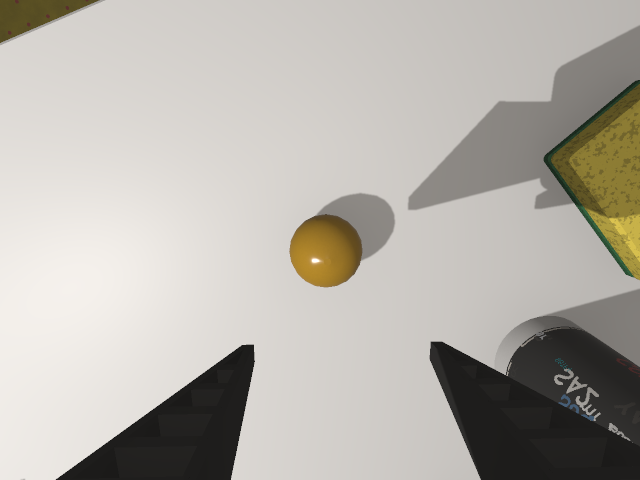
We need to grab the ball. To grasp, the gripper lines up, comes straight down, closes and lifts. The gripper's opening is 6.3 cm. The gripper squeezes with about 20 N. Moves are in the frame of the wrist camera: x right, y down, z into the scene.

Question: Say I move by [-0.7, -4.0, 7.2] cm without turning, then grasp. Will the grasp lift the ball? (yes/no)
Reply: yes

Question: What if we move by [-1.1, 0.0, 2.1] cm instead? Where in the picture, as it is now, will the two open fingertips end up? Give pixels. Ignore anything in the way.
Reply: [237, 337] and [388, 335]

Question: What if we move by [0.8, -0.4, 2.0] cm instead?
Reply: [282, 327] and [434, 325]

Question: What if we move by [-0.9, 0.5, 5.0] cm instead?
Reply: [254, 332] and [381, 330]

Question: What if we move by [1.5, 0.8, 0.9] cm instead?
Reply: [296, 366] and [461, 364]
